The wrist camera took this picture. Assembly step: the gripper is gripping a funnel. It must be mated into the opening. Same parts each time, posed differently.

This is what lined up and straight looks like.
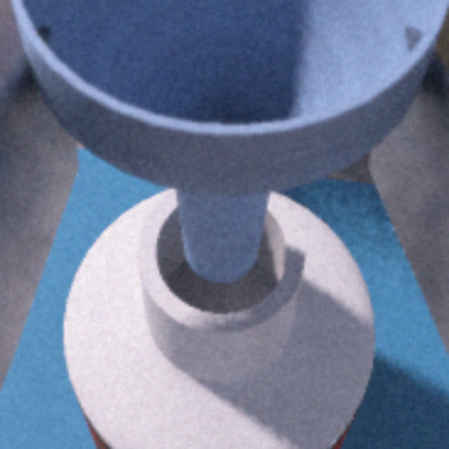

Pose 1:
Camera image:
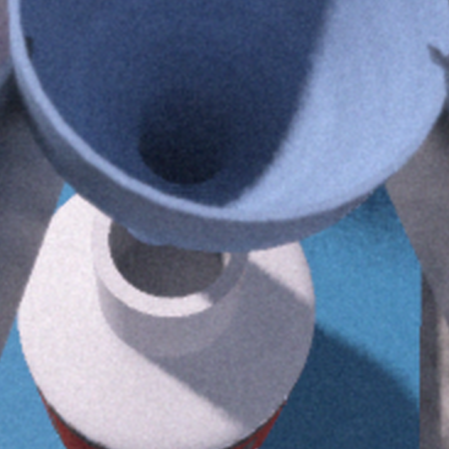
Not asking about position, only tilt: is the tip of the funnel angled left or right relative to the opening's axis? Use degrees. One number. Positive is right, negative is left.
-6

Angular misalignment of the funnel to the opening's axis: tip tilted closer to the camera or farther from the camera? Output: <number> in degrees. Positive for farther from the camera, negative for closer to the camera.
+7

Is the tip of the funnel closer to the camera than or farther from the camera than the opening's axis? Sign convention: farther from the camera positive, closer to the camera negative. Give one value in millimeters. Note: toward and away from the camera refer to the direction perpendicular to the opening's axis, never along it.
+2.0
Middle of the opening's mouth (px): (171, 236)

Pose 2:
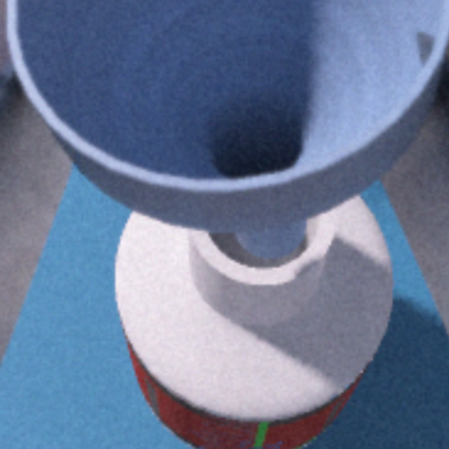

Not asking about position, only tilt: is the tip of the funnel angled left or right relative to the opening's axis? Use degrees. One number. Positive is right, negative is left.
+7

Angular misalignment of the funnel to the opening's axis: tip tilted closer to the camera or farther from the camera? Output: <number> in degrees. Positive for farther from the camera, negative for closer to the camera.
+4

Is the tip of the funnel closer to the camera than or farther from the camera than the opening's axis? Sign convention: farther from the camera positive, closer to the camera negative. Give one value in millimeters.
-7.3
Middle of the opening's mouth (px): (261, 212)

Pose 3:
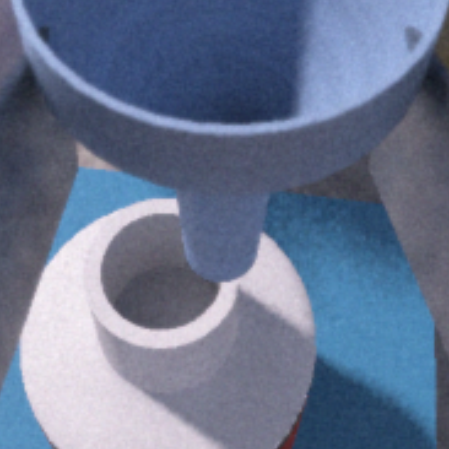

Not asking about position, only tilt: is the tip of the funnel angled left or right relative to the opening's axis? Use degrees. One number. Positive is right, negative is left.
0

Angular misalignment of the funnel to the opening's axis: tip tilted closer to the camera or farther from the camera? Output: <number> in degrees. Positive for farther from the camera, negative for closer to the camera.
0

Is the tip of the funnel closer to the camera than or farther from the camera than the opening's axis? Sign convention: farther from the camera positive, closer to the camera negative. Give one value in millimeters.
-1.5
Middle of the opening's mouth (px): (162, 269)

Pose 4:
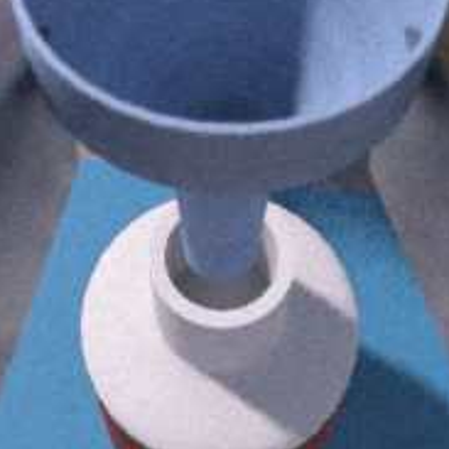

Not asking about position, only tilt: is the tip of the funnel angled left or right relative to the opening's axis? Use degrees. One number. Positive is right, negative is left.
0

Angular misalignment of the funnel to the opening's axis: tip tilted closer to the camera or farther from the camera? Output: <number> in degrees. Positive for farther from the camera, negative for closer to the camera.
0

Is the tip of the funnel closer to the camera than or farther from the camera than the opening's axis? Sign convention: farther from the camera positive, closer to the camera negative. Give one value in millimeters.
-7.2
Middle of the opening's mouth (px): (221, 255)

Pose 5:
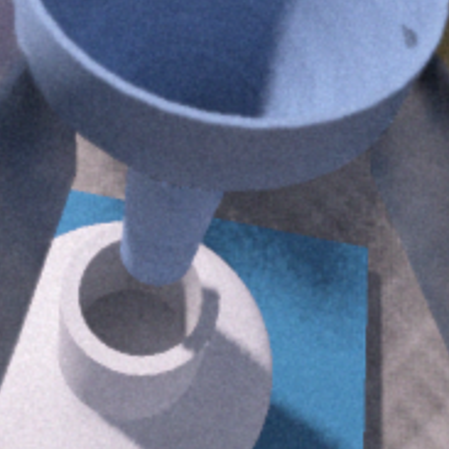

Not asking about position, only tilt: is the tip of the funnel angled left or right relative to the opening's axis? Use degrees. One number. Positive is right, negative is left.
0

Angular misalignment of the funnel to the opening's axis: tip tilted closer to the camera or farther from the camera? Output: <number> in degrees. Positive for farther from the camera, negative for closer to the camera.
0

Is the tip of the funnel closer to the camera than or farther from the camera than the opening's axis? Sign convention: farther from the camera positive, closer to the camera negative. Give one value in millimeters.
+1.9
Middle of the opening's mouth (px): (141, 293)

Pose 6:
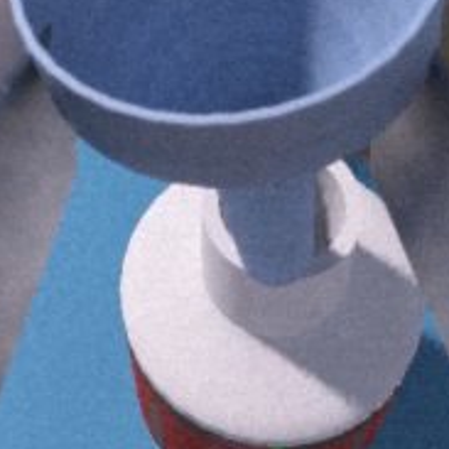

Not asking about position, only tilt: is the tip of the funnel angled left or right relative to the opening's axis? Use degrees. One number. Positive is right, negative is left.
+8

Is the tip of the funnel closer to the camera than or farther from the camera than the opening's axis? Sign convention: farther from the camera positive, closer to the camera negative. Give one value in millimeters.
-8.4
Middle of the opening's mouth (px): (282, 203)

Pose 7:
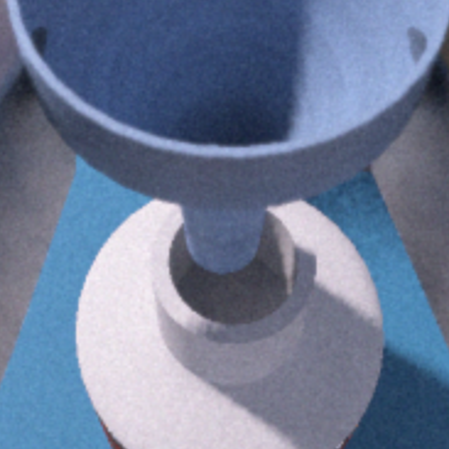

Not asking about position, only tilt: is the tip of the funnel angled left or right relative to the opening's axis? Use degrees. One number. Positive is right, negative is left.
0

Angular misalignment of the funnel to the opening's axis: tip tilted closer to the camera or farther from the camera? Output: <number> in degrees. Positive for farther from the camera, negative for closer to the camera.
0

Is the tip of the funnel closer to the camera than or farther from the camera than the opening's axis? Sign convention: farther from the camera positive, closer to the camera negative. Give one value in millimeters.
+2.3
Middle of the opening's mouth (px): (233, 260)
